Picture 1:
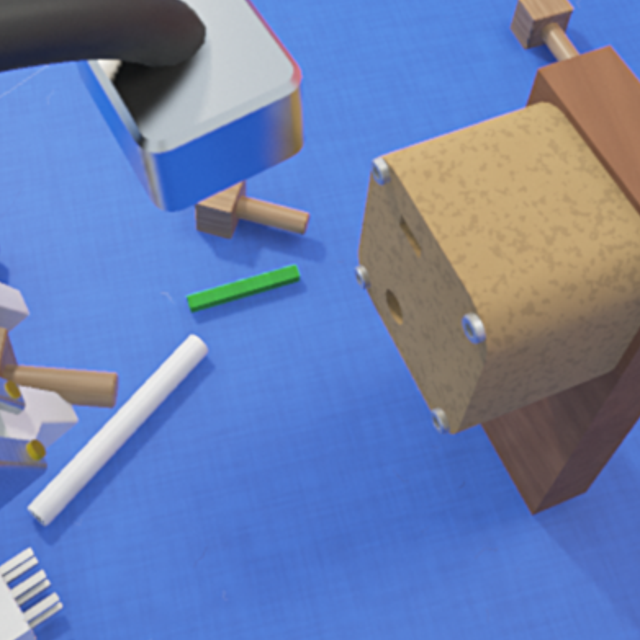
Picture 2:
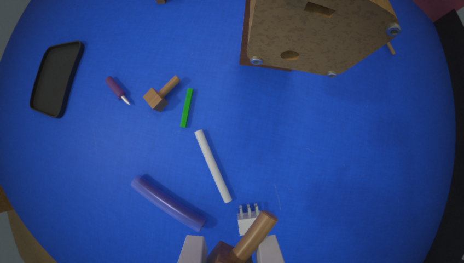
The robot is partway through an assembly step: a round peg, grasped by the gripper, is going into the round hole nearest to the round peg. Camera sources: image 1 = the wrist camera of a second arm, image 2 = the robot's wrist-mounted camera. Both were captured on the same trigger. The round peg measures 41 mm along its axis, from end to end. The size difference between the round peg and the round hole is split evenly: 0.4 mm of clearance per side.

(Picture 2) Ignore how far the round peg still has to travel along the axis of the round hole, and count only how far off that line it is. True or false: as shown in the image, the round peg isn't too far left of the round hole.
False
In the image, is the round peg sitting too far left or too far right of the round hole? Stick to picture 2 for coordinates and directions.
Left
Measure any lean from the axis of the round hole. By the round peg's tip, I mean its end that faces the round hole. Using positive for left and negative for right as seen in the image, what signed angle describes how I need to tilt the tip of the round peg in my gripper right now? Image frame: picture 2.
24°
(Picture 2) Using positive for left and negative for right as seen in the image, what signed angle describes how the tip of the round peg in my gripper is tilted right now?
-24°
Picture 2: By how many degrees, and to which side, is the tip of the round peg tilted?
24° to the right
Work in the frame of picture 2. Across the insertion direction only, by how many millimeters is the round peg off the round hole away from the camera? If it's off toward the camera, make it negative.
-2.3 mm
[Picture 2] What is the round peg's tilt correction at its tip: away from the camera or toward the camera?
The tip needs 10° toward the camera.
